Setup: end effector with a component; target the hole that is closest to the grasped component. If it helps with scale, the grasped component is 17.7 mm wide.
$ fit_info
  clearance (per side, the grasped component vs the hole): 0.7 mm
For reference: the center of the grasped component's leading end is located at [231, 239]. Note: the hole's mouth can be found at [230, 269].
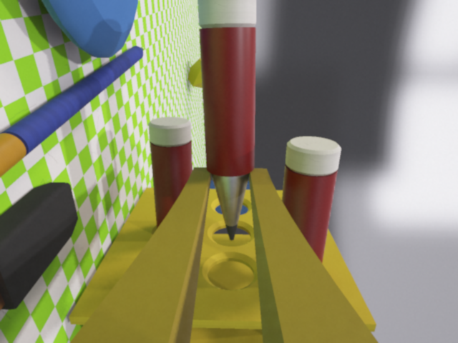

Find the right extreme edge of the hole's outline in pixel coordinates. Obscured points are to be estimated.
[254, 270]
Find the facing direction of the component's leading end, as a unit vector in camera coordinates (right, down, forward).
[0.02, 0.92, 0.39]
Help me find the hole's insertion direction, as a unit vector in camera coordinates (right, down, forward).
[-0.02, 0.92, 0.38]
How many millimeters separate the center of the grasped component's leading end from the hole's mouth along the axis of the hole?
11 mm
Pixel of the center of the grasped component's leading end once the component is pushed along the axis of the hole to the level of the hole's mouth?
[231, 260]
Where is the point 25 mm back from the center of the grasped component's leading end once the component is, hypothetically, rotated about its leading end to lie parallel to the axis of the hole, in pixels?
[233, 183]
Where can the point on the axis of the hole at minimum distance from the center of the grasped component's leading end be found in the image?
[231, 247]
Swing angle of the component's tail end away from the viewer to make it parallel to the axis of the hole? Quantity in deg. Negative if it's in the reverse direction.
0
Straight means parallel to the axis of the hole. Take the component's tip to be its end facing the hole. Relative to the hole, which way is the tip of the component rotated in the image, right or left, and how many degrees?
Right, 2 degrees
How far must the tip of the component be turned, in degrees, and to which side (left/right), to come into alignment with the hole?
2 degrees, left
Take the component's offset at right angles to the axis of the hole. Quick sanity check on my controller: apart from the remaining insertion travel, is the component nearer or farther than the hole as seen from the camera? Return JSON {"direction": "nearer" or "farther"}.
{"direction": "farther"}
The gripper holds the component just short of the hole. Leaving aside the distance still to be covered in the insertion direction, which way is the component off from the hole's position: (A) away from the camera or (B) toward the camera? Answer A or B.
A
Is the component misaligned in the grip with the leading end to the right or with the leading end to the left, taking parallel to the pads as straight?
Right
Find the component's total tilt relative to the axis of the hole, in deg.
2
